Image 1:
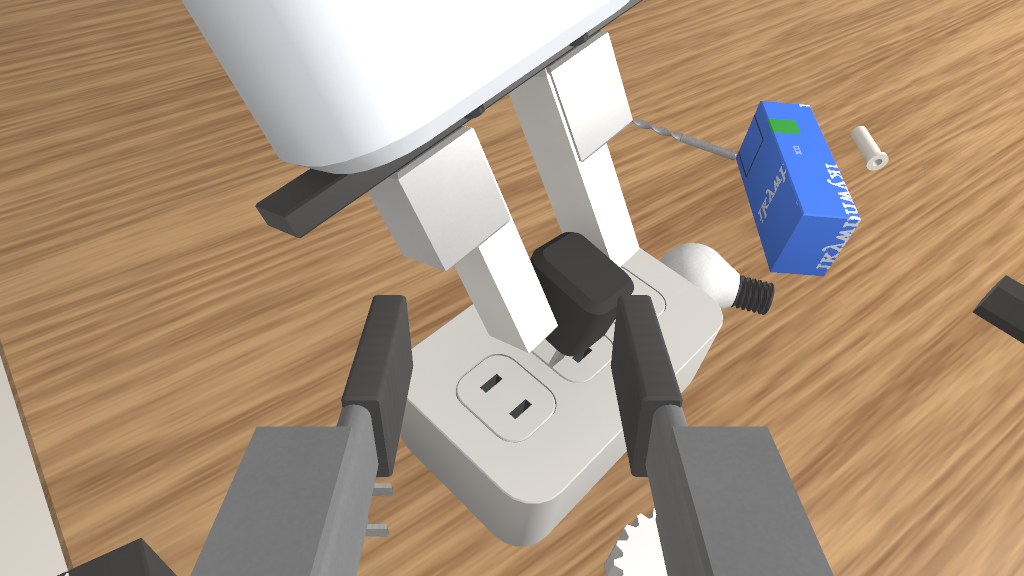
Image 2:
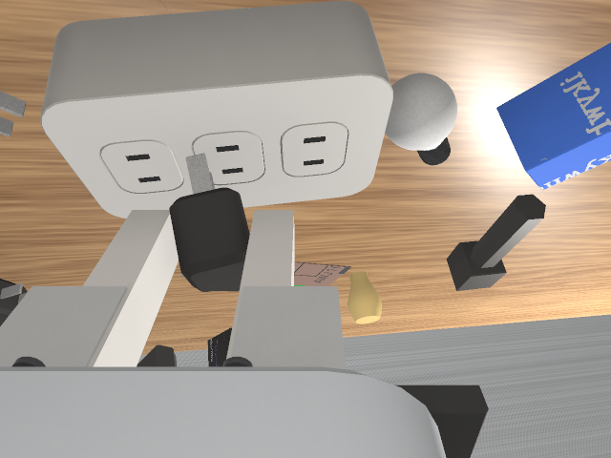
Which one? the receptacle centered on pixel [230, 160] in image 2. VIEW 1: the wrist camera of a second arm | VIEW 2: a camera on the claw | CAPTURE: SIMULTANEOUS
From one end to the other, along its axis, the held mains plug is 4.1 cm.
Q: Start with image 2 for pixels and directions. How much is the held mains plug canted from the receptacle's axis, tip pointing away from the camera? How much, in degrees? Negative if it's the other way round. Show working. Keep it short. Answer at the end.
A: If it were straight, the held mains plug would be seen about 52° from end-on
It's seen about 59° from end-on
Its rear end leans 59 - 52 = 7° away from the camera, so its tip points towards the camera
=> -7

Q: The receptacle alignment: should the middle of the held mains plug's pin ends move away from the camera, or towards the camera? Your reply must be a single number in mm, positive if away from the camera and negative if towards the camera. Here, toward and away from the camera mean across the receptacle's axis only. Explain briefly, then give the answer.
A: Image 2: tip at [199, 165], receptacle at [230, 160]
Image 1: tip at [541, 348], receptacle at [567, 342]
Let g be the gap along the axis, d the offset away from image 2's camera, and s the offset to the right in image 2
s ≈ -10.7 mm
In image 2 it looks 1.3 mm out along the axis: 0.79 g + 0.62 d + 0.03 s = 1.3
In image 1 it looks -4.0 mm out along the axis: 0.6 g - 0.48 d + 0.64 s = -4.0
Solving: g = 3.4 mm, d = -1.7 mm
=> 1.7

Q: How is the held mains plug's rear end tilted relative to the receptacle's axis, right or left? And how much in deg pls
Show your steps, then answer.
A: Tip at [199, 165]
30 mm back along its center line: [216, 245]
If it were straight, that would be at [201, 243]
The difference has a component of 15.4 px right
At about 3.27 px/mm, that's 15.4 / 3.27 = 4.7 mm
Its rear end leans asin(4.7 / 30) = 9° that way, so its tip points left
=> Right, 9 deg

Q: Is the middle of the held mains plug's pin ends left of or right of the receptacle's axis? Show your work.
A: Tip at [199, 165], receptacle at [230, 160]
Gap along the axis ≈ 3.3 mm
Pushed straight in, it lands at [198, 157]
Its miss has a component of 31.3 px left
Scale that way ≈ 2.93 px/mm
Offset = 31.3 / 2.93 = 10.7 mm
=> Left

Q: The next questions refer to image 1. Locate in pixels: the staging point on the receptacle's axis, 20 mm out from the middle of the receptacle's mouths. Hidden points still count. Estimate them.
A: [577, 305]

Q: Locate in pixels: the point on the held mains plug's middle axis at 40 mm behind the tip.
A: [585, 268]

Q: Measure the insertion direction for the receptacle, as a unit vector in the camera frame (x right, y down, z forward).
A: [-0.09, 0.64, 0.76]

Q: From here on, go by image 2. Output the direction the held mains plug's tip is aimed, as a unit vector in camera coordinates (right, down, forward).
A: [-0.27, -0.90, 0.34]

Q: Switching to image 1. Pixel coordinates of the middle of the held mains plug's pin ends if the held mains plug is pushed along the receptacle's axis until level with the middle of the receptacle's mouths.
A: [540, 354]
